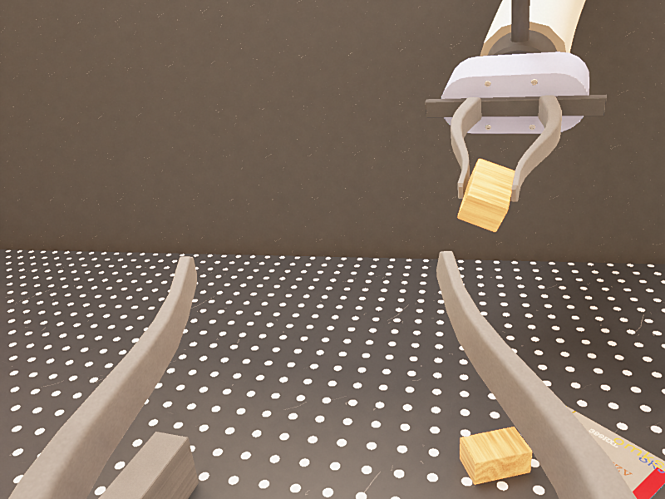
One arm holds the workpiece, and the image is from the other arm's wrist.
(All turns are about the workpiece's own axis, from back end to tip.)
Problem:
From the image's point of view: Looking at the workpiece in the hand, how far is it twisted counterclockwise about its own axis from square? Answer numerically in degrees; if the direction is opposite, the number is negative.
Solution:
-22
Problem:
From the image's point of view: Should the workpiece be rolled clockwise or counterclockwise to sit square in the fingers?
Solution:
Counterclockwise
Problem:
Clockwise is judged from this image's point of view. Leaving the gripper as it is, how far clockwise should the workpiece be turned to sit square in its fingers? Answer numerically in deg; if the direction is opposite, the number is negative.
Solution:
-22
